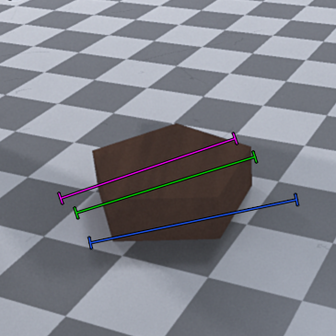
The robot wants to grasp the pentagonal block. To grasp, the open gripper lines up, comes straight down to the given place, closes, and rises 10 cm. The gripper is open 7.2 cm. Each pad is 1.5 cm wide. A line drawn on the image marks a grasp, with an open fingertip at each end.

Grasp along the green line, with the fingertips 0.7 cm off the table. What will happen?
It's held firmly, and lifts cleanly.
